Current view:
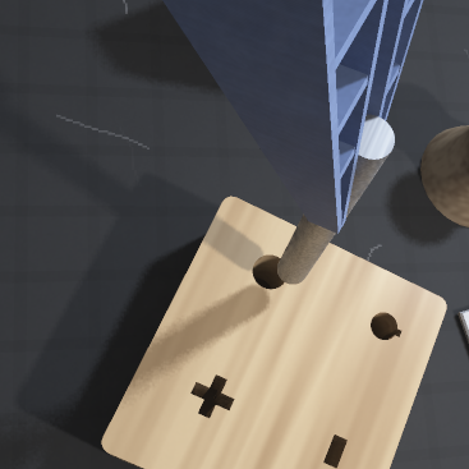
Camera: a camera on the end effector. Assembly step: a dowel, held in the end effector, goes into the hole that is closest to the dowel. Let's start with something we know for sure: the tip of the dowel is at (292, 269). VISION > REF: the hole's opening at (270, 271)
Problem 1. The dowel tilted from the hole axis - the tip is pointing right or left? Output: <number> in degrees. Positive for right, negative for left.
2
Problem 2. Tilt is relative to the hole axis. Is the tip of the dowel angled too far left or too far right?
Too far right
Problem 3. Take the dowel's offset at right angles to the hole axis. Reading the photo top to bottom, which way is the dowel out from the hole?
Toward the bottom
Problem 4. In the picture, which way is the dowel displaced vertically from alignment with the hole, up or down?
Down
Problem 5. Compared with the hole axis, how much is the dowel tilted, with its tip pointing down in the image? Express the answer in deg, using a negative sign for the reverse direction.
1
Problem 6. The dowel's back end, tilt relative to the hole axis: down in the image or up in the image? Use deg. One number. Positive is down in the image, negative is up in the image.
-1
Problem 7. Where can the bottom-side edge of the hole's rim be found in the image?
(269, 289)
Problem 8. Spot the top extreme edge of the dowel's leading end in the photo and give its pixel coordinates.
(292, 254)
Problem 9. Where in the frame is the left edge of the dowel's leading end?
(277, 268)
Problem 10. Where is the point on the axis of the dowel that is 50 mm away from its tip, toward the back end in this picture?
(343, 183)
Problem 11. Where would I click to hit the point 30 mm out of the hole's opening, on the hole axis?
(295, 233)
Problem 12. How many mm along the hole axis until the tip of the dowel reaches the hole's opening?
10 mm
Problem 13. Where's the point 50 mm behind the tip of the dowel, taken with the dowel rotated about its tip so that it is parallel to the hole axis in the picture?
(352, 188)
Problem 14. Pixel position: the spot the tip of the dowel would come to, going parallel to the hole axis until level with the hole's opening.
(284, 280)
